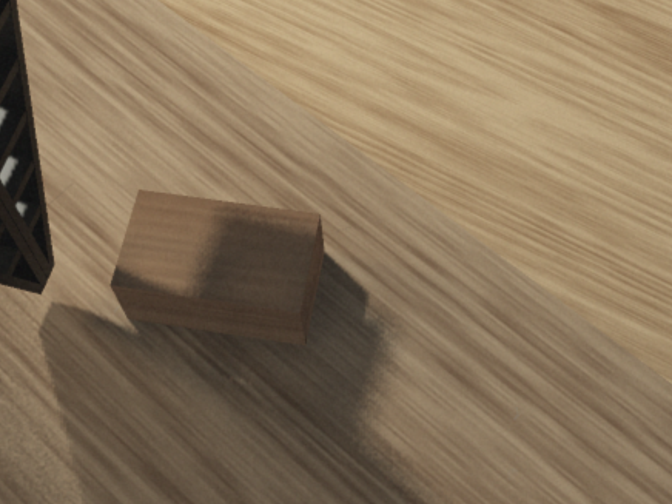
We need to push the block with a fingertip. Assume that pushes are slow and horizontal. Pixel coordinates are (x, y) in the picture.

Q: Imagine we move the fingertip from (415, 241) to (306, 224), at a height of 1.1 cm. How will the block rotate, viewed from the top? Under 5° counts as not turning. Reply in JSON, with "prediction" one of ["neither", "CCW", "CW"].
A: {"prediction": "CCW"}
